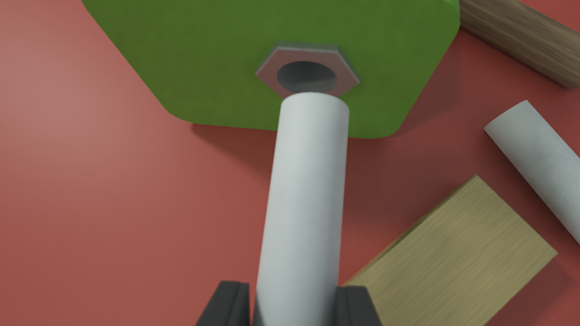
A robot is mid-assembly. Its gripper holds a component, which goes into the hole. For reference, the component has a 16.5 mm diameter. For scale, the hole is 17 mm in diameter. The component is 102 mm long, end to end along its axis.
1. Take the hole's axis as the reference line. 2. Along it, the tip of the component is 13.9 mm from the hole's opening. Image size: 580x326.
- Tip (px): [314, 110]
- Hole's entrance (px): [306, 79]
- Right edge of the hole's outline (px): [337, 82]
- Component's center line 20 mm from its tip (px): [306, 190]
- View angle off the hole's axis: 57.0 deg
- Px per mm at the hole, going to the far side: 2.0
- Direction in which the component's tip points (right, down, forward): [0.11, -0.94, 0.31]
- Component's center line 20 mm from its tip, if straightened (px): [306, 190]
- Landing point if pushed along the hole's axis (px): [319, 62]
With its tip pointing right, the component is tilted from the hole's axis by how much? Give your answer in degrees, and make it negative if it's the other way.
0.0
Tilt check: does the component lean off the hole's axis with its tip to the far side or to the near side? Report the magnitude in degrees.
Near side, 0.4 deg
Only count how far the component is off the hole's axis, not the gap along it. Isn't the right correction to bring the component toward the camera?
No
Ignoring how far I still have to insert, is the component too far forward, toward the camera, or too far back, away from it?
It's too far forward.
